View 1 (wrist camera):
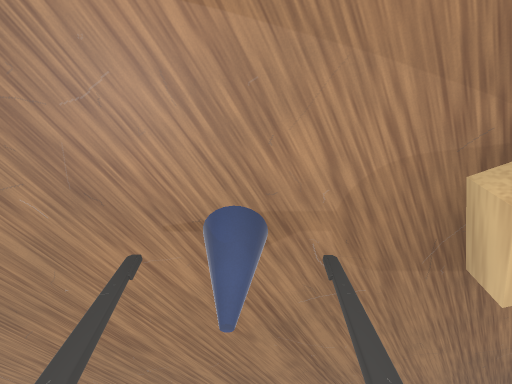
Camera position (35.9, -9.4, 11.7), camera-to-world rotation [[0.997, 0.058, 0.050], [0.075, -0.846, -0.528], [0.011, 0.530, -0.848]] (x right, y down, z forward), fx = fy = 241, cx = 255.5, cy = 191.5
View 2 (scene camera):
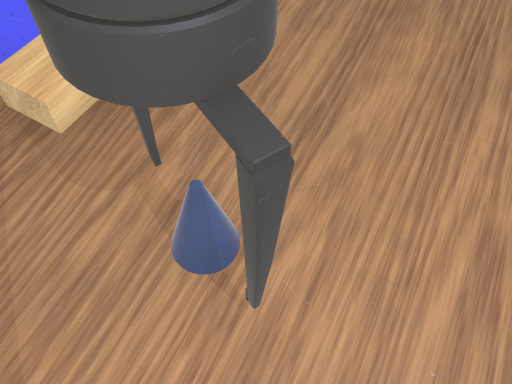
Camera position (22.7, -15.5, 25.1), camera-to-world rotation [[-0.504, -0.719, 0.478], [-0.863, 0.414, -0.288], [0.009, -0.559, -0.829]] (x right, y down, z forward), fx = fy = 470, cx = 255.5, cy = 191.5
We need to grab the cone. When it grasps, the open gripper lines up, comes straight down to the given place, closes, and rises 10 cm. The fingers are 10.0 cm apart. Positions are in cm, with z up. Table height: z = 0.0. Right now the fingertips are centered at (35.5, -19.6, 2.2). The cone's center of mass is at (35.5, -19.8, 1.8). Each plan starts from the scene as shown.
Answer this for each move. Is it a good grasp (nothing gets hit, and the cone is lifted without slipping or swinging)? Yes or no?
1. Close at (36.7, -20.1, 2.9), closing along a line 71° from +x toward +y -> No
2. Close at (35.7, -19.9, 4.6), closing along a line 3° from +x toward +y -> Yes
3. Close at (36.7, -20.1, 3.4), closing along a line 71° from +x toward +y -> No
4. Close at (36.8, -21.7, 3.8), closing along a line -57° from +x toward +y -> Yes
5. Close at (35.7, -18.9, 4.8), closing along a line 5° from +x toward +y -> No
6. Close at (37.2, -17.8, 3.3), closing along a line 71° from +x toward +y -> No
